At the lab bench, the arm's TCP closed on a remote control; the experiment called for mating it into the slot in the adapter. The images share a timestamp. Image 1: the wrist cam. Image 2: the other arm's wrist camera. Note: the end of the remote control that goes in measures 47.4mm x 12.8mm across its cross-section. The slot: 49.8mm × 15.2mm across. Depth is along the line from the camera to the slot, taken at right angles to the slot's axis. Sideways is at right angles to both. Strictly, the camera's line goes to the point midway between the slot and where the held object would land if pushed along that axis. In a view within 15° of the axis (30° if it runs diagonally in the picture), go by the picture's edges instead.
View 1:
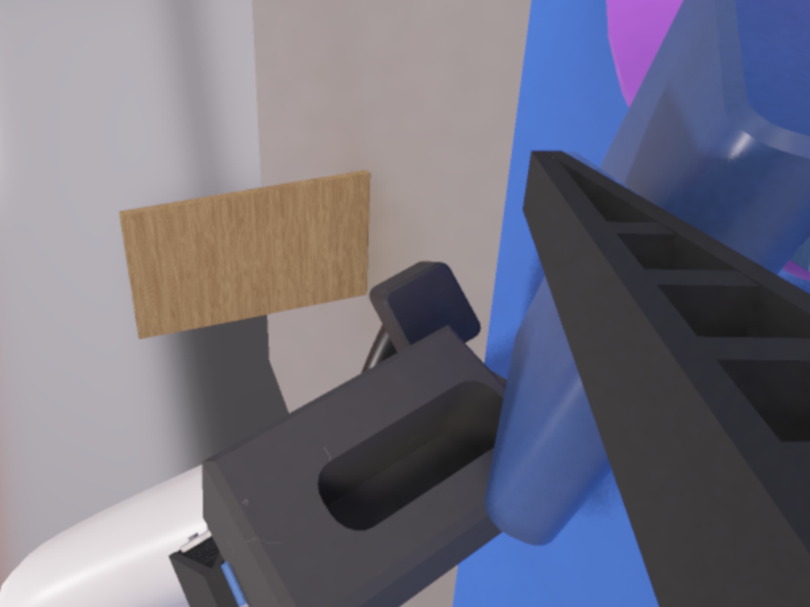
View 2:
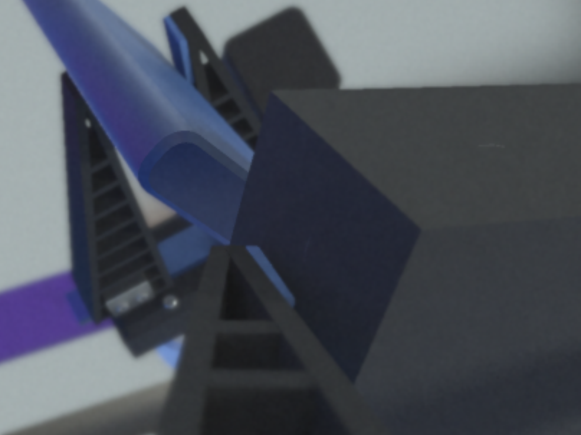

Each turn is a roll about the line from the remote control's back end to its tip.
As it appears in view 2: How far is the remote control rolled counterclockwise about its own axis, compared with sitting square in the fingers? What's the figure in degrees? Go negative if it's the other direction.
+24.7
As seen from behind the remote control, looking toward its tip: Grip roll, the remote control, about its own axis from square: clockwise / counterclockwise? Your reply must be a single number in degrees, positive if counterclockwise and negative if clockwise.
-24.7
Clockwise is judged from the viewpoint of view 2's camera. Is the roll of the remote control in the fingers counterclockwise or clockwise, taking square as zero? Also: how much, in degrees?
24.7° counterclockwise
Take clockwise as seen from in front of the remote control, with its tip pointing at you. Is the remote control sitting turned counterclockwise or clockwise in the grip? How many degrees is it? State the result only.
24.7° counterclockwise
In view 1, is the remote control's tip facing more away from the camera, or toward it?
away
